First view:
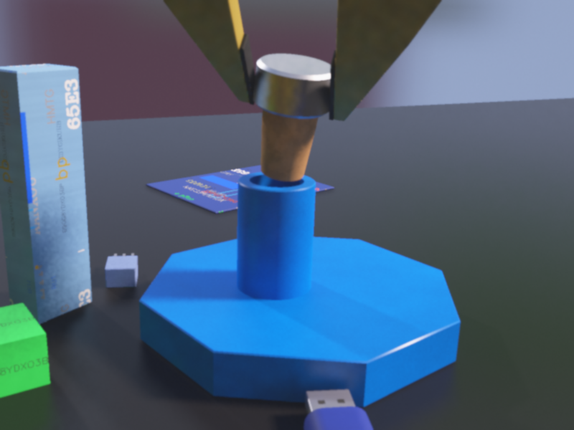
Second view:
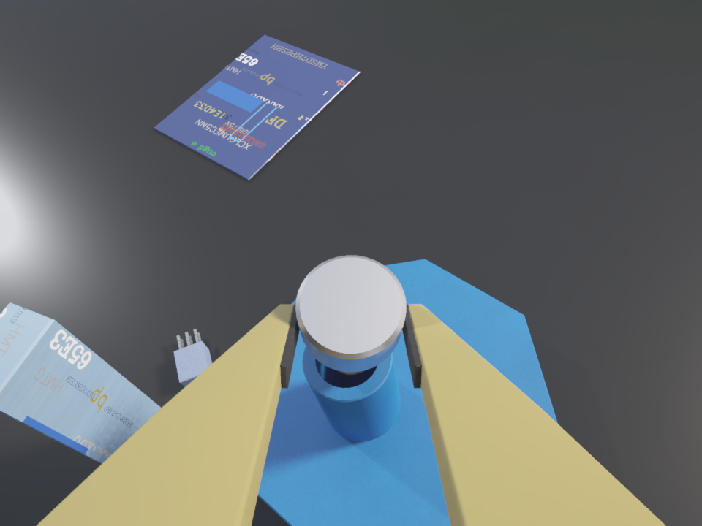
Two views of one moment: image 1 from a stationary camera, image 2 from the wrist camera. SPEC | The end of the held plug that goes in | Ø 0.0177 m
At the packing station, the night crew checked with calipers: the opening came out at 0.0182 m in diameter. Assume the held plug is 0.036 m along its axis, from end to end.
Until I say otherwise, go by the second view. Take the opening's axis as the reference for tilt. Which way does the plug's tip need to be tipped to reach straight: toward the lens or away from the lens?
Toward the lens, by 11°.

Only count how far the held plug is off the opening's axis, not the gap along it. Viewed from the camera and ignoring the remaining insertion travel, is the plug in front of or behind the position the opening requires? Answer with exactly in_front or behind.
behind

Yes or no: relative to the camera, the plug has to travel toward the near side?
Yes

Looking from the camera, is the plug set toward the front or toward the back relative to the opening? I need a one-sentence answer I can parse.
It is set toward the back.

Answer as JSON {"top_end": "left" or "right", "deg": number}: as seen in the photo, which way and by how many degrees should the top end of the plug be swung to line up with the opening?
{"top_end": "left", "deg": 5}

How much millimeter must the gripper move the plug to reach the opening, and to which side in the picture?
1.8 mm to the left

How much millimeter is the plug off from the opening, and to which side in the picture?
1.8 mm to the right
